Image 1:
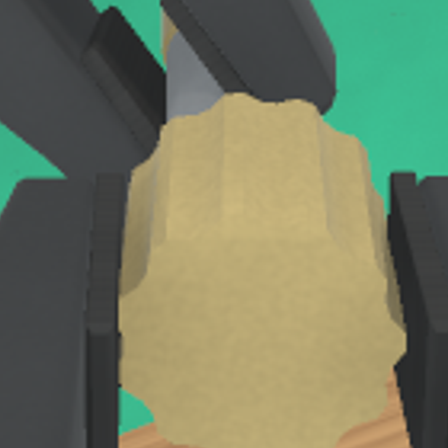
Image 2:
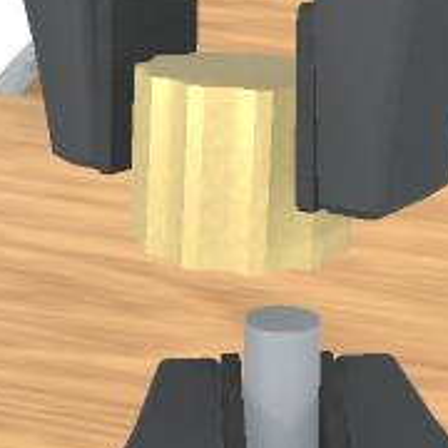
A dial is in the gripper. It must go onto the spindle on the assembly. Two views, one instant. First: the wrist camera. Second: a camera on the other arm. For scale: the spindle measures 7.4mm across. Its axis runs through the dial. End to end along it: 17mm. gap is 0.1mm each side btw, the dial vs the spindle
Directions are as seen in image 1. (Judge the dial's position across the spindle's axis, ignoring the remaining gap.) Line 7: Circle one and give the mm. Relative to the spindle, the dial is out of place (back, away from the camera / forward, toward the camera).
Forward, toward the camera, 2 mm
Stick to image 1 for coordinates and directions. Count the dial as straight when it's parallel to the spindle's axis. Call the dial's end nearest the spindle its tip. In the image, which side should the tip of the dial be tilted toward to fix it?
Left
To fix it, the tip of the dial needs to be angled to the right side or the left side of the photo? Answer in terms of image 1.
It needs to be angled to the left side.
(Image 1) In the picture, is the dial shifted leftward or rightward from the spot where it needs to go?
It's shifted rightward.
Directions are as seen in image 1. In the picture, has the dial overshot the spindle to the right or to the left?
It has overshot to the right.
